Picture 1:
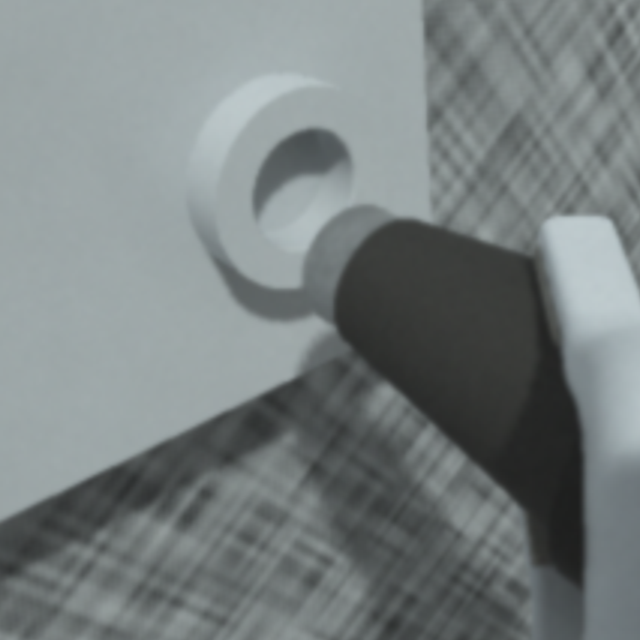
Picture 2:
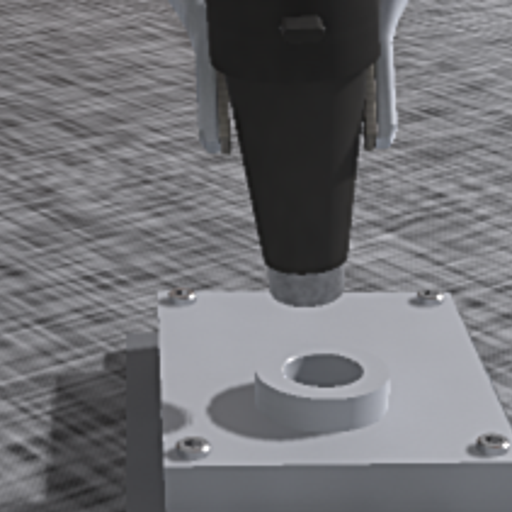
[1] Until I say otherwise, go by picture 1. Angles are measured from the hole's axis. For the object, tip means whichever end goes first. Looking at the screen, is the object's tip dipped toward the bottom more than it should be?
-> No

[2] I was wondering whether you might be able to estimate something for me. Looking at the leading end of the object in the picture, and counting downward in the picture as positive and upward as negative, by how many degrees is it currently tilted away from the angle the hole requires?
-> -2°

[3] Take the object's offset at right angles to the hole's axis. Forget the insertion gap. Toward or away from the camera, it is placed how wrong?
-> Too much toward the camera

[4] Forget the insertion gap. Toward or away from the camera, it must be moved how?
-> Away from the camera

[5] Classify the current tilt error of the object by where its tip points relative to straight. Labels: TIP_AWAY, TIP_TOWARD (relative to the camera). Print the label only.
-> TIP_TOWARD

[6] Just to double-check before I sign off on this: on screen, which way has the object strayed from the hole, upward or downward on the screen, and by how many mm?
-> Downward, 5.2 mm

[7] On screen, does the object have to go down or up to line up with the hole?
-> Up
